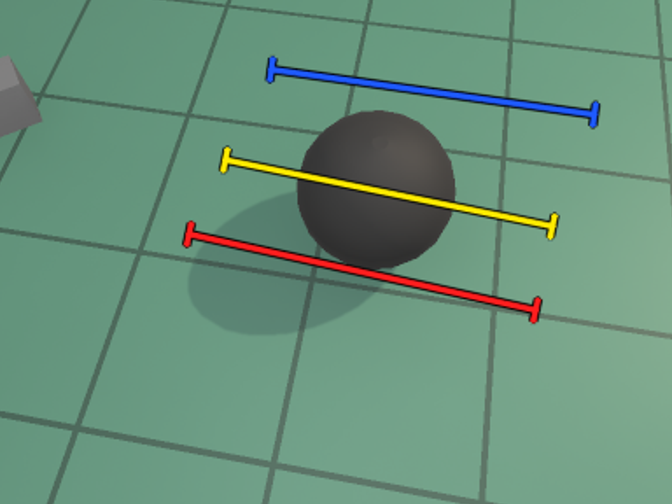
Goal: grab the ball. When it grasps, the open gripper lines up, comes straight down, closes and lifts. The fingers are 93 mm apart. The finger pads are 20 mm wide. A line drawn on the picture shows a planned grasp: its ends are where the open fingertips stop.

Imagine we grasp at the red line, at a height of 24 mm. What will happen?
It slips out as the fingers close.
